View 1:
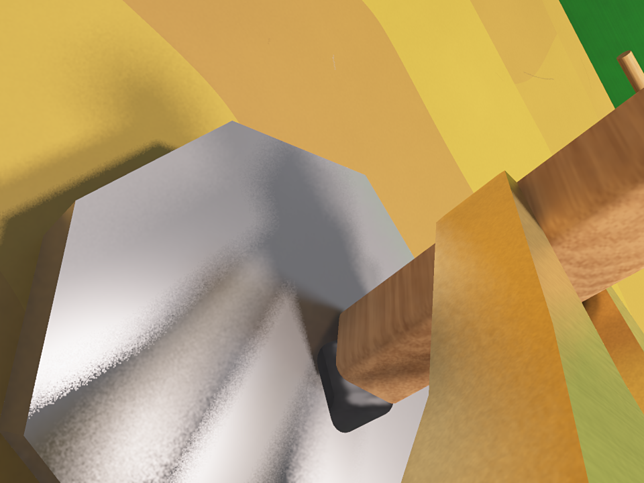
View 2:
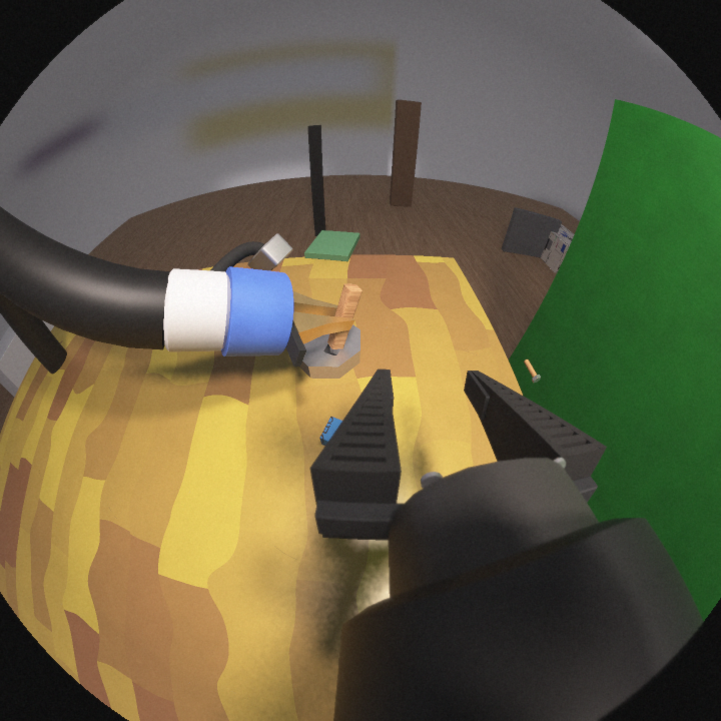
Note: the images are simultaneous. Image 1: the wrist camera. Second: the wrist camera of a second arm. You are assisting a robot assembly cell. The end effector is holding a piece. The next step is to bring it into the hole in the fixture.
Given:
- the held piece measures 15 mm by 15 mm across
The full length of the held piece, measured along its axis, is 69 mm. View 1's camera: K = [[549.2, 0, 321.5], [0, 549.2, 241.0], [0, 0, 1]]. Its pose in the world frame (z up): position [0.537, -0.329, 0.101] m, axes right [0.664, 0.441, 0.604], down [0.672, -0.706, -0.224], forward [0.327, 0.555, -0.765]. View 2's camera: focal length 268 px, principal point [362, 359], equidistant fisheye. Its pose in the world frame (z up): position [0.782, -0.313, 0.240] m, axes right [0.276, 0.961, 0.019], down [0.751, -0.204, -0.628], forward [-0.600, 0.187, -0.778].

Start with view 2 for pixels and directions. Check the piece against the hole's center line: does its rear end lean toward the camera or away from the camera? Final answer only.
Away
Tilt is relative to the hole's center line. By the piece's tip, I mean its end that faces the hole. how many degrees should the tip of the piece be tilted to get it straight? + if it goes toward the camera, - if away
-12°
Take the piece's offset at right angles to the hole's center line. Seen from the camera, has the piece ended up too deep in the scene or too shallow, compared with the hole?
Too deep
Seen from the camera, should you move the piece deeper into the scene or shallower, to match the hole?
Shallower
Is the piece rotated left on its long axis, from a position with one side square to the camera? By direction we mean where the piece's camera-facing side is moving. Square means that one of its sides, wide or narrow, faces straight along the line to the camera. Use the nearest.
No
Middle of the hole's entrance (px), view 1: [357, 379]
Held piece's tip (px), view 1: [369, 356]
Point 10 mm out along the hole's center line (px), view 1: [395, 377]
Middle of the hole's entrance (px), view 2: [332, 348]
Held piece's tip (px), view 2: [335, 344]
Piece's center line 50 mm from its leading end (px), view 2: [347, 304]
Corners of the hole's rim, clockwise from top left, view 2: [329, 341], [342, 345], [336, 356], [322, 351]
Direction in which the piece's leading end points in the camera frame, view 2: [-0.29, 0.77, 0.57]
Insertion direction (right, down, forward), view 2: [-0.02, 0.63, 0.78]
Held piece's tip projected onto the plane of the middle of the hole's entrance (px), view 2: [335, 346]
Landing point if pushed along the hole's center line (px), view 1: [358, 357]
